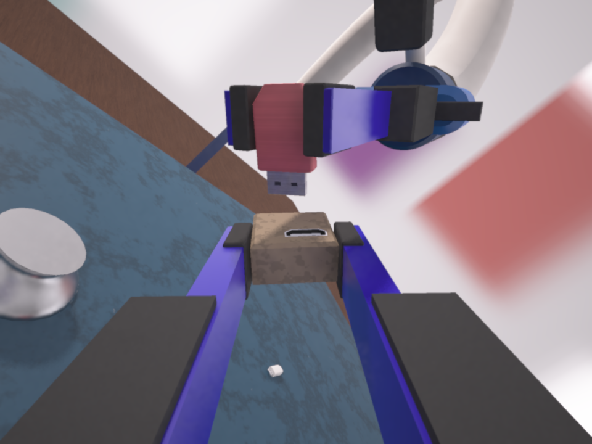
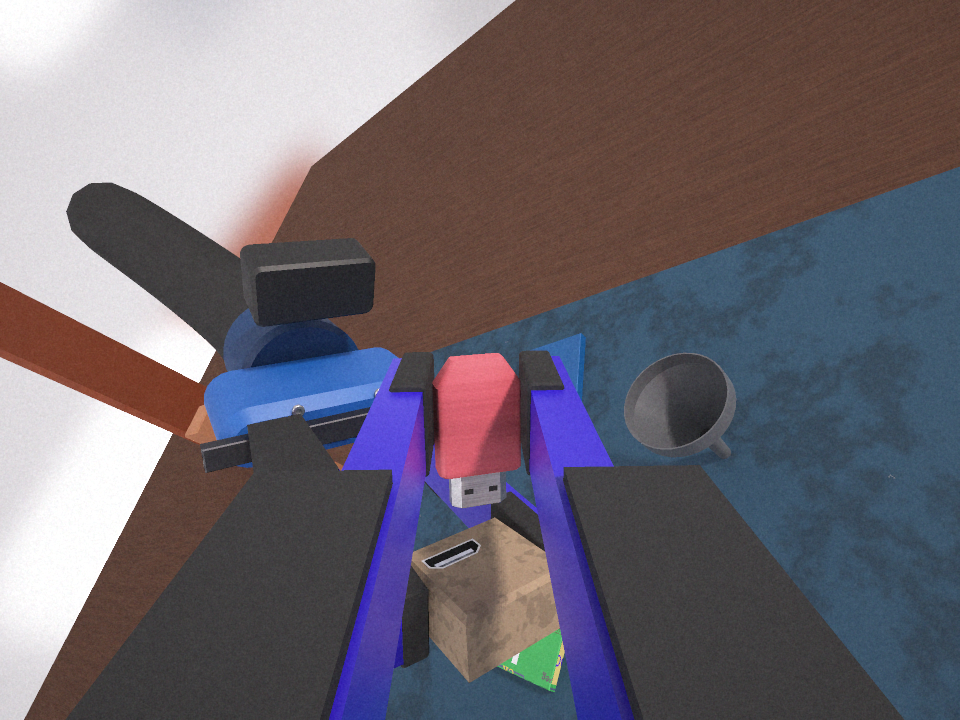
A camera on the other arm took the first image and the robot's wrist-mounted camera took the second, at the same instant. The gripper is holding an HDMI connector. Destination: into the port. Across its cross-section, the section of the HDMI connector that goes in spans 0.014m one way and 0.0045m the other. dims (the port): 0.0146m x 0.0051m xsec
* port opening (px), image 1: [305, 232]
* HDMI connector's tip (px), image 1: [288, 193]
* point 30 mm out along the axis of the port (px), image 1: [306, 152]
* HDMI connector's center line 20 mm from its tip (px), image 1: [285, 137]
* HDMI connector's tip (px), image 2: [479, 501]
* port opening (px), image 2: [454, 554]
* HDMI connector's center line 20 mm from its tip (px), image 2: [477, 426]
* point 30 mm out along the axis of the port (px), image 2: [446, 445]
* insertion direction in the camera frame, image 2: [0.05, 0.97, 0.25]
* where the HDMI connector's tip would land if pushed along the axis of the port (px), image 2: [481, 552]
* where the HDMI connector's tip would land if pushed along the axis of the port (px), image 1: [288, 229]

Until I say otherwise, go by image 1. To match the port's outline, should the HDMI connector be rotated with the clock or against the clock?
against

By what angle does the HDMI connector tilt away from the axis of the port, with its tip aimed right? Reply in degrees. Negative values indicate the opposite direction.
+1.8

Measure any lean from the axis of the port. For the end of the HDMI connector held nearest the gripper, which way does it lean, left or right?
left

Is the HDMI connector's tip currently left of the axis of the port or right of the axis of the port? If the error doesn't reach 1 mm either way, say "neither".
left

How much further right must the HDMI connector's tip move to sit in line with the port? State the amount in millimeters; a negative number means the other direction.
+6.4

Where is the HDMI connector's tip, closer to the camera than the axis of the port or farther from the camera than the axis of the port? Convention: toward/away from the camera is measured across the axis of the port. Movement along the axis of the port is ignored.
farther

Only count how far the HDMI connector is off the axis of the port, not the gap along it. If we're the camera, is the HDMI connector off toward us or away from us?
away from us

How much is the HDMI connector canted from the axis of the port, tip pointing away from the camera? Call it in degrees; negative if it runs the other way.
0.0
